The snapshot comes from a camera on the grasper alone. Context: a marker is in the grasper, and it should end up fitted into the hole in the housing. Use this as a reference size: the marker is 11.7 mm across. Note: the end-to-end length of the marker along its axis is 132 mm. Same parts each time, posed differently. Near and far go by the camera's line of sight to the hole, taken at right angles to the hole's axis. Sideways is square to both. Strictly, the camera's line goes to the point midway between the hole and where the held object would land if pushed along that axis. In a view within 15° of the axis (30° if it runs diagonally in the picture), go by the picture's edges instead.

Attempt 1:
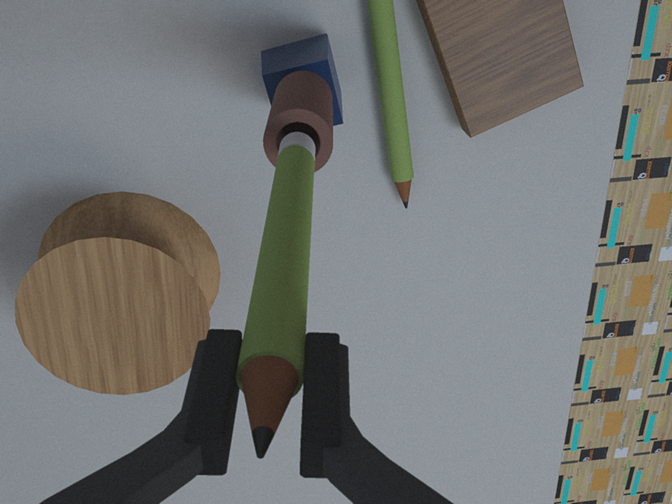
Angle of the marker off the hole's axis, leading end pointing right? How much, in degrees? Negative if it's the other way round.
0

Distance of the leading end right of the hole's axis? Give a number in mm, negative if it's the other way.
0.0

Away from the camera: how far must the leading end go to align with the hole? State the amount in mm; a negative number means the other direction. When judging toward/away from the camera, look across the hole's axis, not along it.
0.0

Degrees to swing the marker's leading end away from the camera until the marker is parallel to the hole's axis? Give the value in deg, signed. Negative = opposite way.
0
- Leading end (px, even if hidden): [297, 148]
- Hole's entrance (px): [298, 143]
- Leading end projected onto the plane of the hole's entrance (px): [298, 143]
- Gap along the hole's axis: 4.6 mm

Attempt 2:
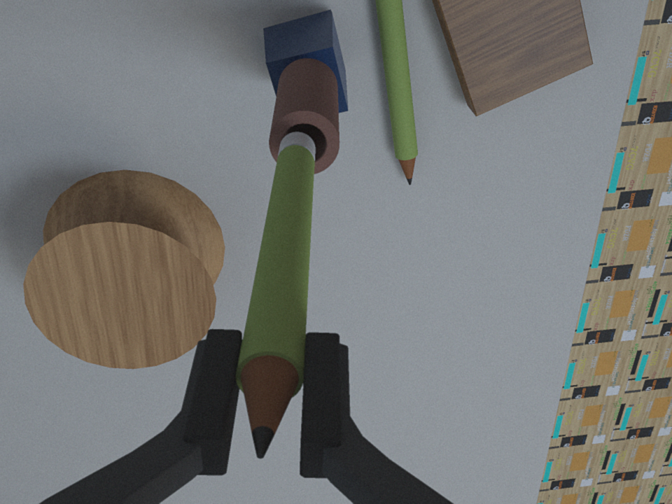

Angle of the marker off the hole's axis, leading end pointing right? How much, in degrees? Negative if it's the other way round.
1

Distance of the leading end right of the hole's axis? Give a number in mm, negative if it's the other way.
-2.1

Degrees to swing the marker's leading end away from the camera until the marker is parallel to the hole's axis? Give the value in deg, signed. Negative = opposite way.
-6
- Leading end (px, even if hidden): [297, 148]
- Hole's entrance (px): [304, 144]
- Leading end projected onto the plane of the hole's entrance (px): [297, 143]
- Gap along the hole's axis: 3.1 mm

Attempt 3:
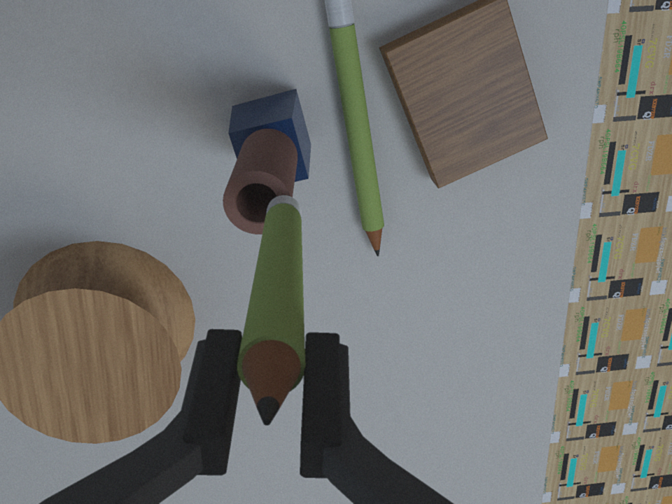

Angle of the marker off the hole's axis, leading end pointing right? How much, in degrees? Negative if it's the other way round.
0

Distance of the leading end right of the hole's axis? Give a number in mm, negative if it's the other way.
9.6

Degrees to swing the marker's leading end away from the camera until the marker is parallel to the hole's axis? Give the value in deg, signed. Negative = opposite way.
-10
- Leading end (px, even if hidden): [284, 211]
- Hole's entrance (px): [257, 203]
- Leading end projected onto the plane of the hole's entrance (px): [284, 208]
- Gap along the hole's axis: 2.2 mm

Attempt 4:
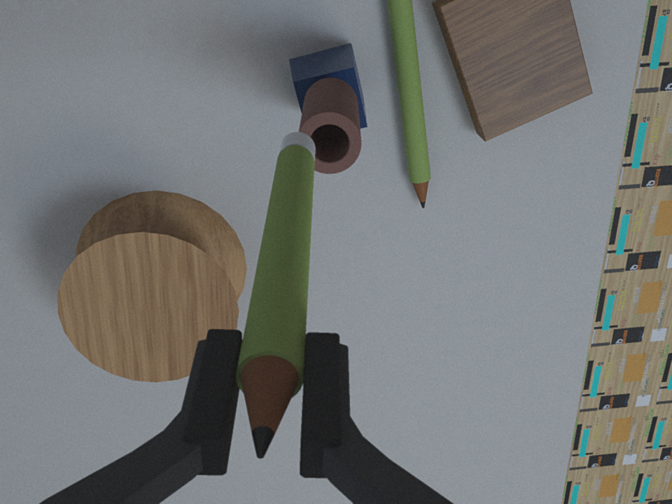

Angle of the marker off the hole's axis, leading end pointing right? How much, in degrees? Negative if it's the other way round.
-1

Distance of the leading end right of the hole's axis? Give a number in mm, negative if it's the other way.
-10.7

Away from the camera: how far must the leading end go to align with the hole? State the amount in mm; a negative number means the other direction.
5.4

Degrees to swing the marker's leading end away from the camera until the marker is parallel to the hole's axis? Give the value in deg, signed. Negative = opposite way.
1
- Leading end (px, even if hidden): [297, 148]
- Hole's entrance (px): [329, 143]
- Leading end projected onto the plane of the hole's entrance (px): [301, 126]
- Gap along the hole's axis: 23.3 mm

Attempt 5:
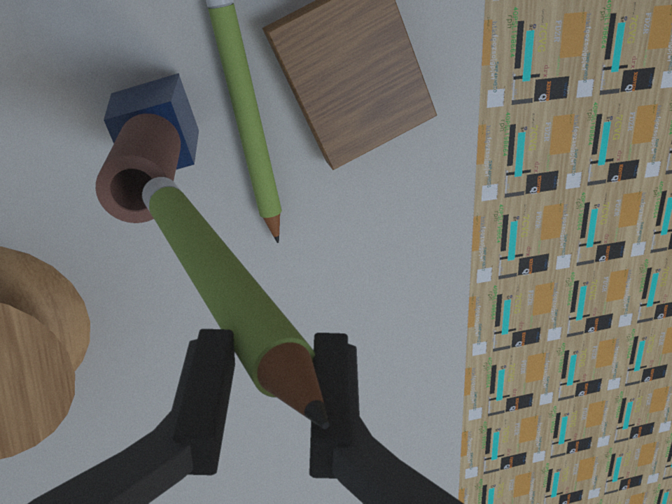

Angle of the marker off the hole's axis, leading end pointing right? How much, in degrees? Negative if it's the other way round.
-13

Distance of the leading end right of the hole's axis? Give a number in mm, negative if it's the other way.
8.3

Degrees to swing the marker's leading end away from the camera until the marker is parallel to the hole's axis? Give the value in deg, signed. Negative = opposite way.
-11
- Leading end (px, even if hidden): [160, 193]
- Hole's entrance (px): [133, 190]
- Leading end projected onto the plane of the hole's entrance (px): [161, 190]
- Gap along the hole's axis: 2.9 mm

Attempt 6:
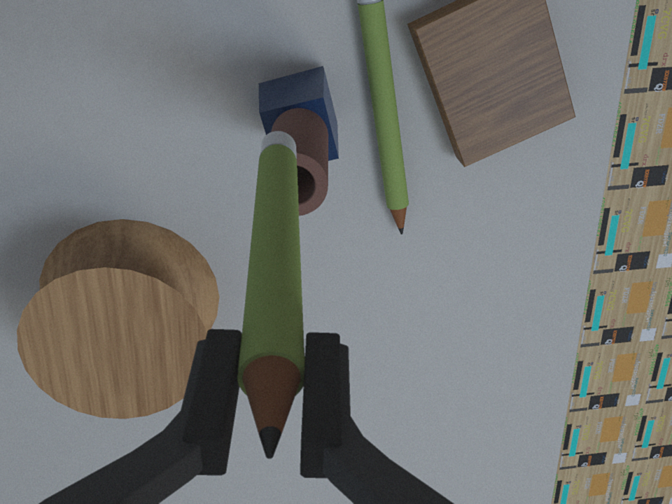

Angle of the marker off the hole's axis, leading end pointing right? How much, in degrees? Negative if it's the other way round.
-3

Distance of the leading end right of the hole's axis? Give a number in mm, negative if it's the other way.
-7.1

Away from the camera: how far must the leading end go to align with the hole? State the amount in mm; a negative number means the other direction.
13.9
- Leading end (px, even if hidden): [278, 147]
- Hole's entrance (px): [293, 185]
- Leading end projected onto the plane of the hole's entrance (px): [278, 143]
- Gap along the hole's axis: 3.2 mm

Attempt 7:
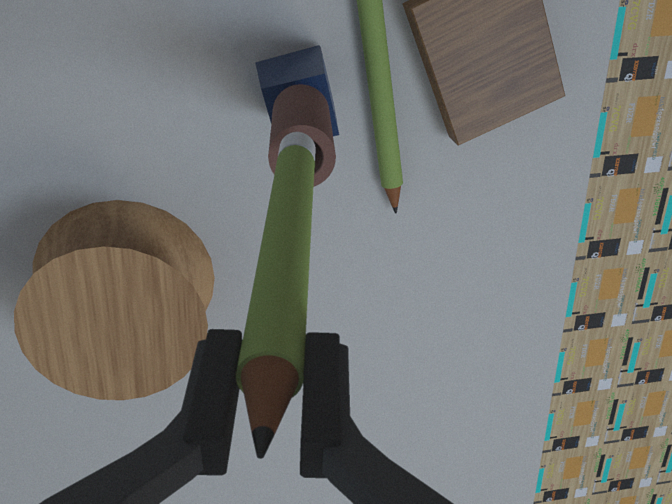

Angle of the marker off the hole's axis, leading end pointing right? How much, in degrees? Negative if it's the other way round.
3

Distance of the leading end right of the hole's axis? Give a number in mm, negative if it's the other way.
-1.5

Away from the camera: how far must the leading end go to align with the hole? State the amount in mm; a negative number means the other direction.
7.3

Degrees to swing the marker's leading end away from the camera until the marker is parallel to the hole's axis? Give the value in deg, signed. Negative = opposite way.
0
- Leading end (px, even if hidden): [297, 148]
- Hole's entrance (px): [302, 157]
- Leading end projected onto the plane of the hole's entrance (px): [297, 137]
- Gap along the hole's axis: 10.1 mm

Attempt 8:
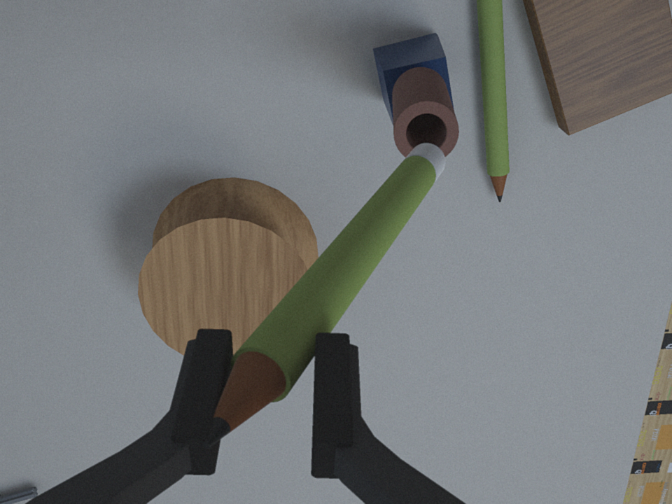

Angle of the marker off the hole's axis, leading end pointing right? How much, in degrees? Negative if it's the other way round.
17

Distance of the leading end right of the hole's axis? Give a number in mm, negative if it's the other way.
-0.8

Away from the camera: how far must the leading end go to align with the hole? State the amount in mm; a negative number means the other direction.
1.9

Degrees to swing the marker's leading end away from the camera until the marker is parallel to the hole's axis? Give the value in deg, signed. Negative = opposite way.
-5
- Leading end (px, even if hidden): [428, 159]
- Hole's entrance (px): [426, 133]
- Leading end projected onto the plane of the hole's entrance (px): [423, 128]
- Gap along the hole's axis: 31.0 mm
